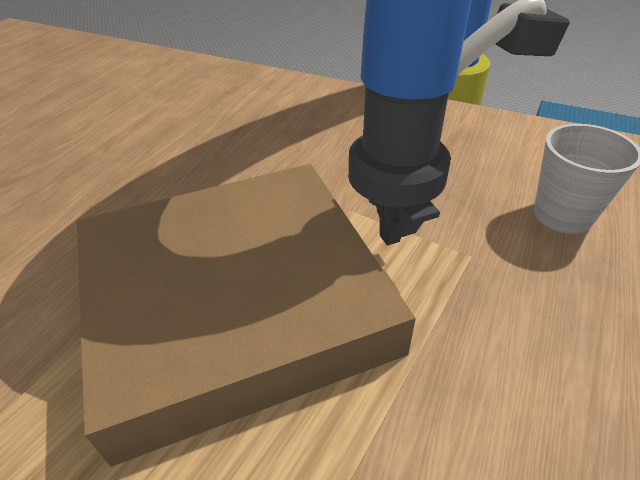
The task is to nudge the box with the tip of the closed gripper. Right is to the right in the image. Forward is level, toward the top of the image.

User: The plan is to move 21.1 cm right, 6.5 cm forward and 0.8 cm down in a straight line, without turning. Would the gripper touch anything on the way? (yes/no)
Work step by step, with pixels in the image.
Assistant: Path of the gripper's tip: (389, 238) to (607, 193)
Height above the table: 1.9 cm to 1.1 cm
After 10.7 cm, the body of the gripper hits the cup at (550, 148).
Answer: yes
